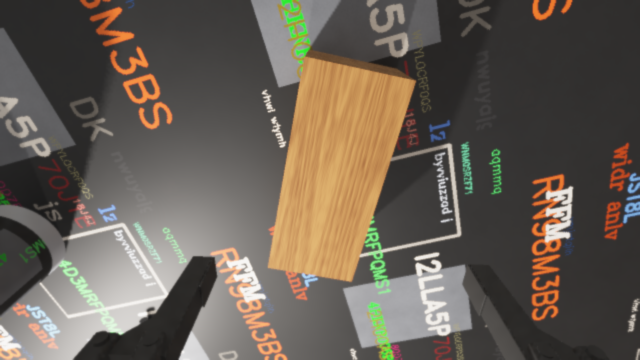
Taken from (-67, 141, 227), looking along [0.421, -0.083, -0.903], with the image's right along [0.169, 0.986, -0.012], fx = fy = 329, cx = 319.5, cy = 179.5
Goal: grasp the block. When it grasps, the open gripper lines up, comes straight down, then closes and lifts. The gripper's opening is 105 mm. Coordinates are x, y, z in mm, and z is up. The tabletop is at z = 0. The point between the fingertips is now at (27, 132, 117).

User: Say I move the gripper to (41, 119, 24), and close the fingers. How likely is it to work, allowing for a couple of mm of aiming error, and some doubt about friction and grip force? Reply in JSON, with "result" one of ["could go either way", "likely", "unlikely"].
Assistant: {"result": "likely"}

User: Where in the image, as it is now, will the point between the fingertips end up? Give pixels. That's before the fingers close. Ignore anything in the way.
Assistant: (318, 197)

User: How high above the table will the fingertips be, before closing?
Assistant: 24 mm

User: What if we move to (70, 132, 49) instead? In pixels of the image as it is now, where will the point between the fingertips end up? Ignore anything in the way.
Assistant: (345, 251)

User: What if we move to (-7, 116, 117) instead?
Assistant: (285, 206)

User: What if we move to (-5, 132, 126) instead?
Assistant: (328, 218)

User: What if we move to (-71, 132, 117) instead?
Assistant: (293, 14)

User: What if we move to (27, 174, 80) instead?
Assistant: (416, 211)

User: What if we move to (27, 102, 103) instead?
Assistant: (274, 258)

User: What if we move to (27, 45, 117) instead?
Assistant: (145, 295)

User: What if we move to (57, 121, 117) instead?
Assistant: (325, 323)
